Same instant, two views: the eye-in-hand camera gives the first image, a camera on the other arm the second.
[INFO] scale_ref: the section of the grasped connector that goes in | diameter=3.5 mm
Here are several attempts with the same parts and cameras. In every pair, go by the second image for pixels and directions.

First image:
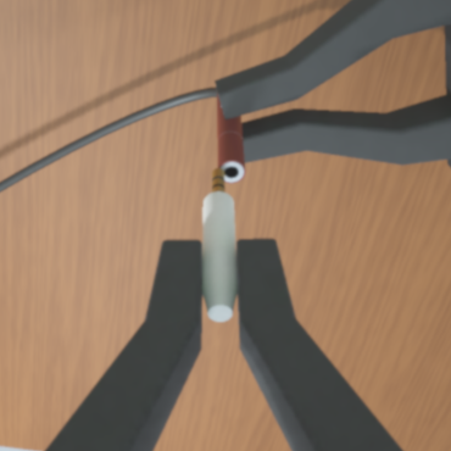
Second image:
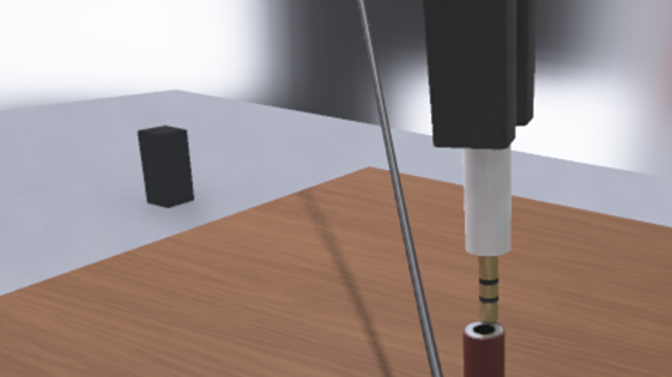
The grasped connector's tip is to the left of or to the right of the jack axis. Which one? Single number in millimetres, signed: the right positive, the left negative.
1.0
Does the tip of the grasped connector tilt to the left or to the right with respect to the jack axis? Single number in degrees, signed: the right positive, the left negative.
1
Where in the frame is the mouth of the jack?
[483, 329]
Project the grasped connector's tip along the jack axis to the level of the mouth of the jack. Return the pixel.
[489, 321]
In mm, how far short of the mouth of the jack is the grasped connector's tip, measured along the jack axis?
0.2 mm

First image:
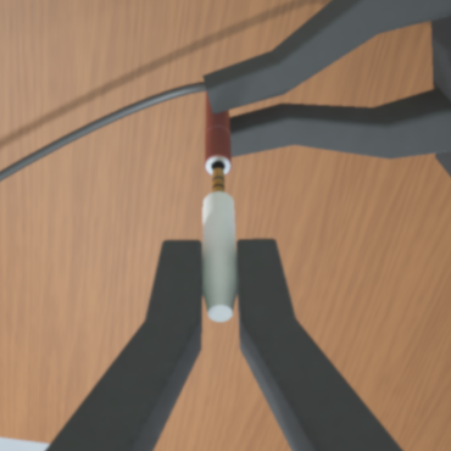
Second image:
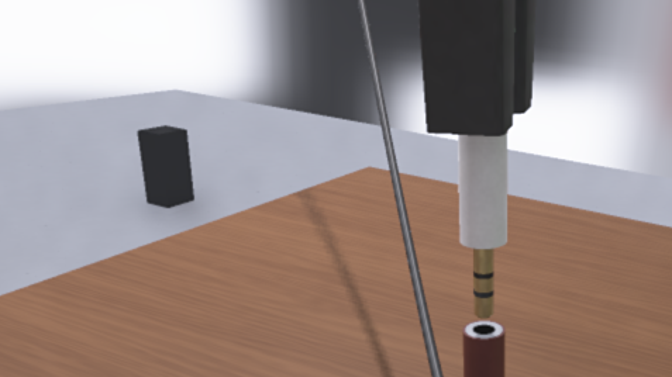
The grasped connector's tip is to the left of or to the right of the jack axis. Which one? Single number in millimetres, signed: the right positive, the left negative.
0.0
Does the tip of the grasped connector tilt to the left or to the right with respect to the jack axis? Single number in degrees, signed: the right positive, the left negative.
0
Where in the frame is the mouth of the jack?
[483, 329]
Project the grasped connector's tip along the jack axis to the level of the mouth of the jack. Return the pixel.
[483, 329]
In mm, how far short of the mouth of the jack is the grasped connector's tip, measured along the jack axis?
2.8 mm

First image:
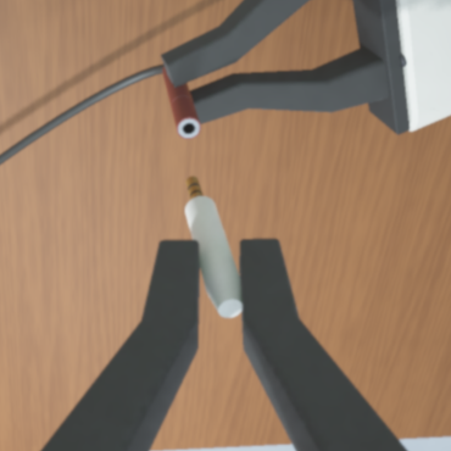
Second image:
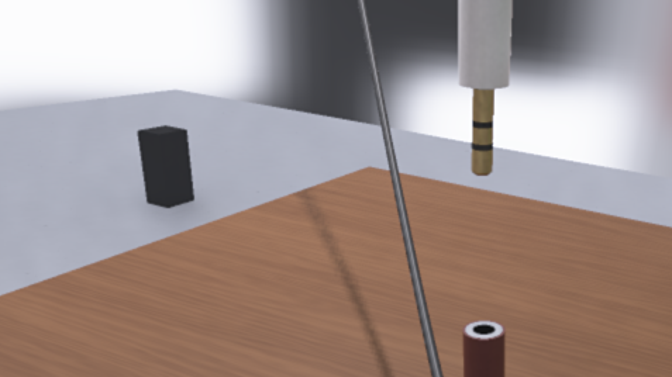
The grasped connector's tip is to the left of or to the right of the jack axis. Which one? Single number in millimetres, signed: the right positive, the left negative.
-0.2
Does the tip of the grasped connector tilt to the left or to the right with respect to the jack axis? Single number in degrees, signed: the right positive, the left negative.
-1
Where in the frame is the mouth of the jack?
[483, 329]
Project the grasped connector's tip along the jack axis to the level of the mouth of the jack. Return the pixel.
[482, 322]
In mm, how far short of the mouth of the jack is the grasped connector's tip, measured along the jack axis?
27.3 mm
